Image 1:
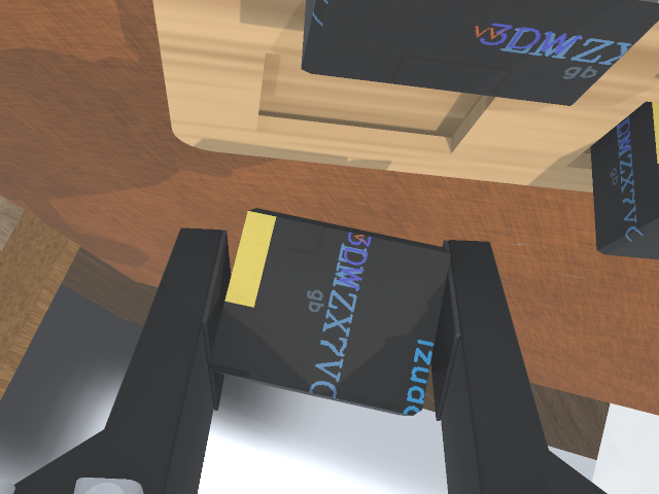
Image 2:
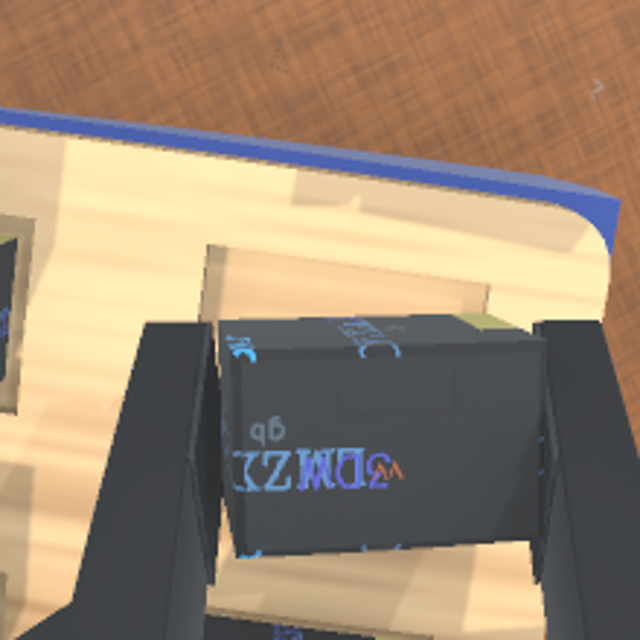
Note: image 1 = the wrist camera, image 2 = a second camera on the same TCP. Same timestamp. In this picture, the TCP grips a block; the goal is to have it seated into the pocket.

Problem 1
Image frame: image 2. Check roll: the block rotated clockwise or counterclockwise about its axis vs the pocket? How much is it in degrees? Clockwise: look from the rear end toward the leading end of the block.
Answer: 8 degrees counterclockwise
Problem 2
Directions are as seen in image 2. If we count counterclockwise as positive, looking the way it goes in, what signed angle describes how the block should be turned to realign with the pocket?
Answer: -8°
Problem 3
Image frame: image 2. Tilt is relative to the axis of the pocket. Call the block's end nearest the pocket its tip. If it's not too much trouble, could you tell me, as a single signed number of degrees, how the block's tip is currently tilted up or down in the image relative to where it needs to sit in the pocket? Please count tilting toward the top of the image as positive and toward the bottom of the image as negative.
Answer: -3°
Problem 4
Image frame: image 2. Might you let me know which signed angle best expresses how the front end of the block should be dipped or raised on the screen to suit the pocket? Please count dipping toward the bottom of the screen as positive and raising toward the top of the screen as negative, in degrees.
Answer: -3°
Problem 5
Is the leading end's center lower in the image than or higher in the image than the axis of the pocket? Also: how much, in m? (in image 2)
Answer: 0.001 m higher
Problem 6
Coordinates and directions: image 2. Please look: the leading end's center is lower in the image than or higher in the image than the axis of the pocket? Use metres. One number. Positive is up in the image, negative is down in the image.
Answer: 0.001
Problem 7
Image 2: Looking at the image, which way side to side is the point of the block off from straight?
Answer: Left
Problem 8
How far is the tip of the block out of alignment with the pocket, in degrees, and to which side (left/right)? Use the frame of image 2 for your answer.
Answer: 9 degrees, left
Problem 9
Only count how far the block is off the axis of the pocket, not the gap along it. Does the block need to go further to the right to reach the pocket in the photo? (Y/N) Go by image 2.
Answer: N
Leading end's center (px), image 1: (348, 242)
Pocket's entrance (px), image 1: (370, 109)
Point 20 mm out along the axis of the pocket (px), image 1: (366, 219)
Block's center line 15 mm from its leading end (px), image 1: (328, 331)
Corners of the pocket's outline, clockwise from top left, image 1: (265, 52), (506, 83), (451, 153), (256, 131)
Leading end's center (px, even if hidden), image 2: (354, 403)
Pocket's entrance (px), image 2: (334, 364)
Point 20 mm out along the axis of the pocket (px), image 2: (331, 400)
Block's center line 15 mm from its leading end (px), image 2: (376, 430)
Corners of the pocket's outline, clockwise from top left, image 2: (207, 243), (490, 284), (459, 480), (183, 442)
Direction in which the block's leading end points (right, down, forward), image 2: [-0.22, -0.08, 0.97]
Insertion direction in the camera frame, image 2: [-0.06, -0.13, 0.99]
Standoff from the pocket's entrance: 0.024 m
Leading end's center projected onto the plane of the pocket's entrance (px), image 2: (355, 359)
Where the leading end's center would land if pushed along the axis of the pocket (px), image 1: (354, 110)
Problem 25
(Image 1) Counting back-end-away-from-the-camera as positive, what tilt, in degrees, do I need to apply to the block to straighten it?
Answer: -3 degrees
